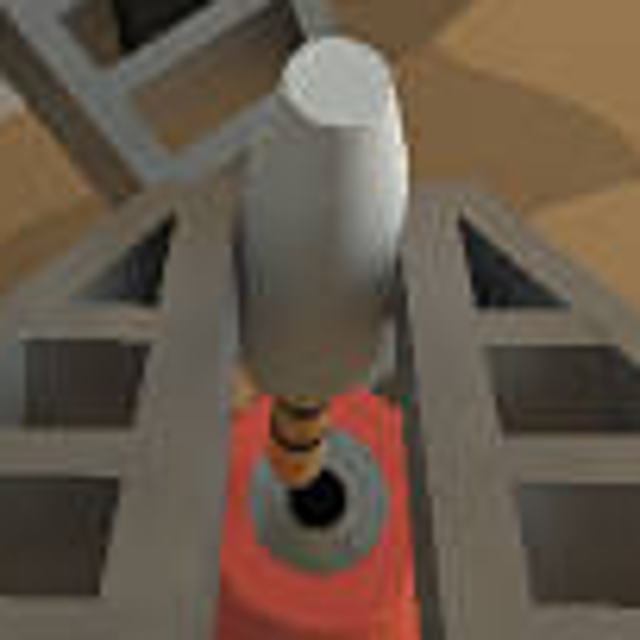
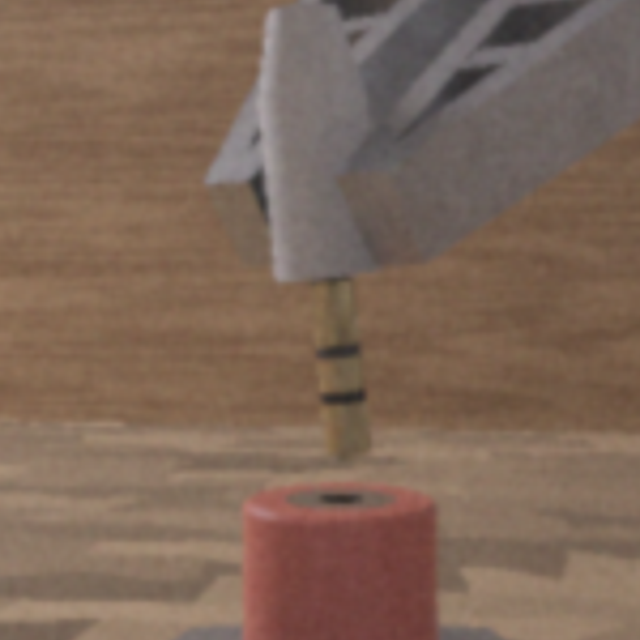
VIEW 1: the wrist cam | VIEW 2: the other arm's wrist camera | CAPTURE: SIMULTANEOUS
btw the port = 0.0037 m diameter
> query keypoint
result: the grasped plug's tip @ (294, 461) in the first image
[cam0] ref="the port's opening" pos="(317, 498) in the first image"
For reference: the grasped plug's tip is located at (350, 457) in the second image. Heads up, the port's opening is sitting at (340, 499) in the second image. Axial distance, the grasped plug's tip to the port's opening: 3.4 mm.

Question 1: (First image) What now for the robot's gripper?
Swing the grasped plug's tail end 4° to the left and 5° toward the viewer, pivoting on its tip. Shift the grasped plug 1 mm to the right and 1 mm toward the viewer. Then push it straight in.
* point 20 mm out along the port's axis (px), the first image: (318, 336)
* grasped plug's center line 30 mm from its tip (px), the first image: (330, 148)
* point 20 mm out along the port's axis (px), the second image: (340, 242)
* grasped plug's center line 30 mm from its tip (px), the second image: (309, 75)
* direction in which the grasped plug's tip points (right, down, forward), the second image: [0.11, 0.99, -0.10]
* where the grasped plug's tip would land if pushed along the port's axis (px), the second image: (350, 502)
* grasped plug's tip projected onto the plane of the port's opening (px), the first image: (294, 486)
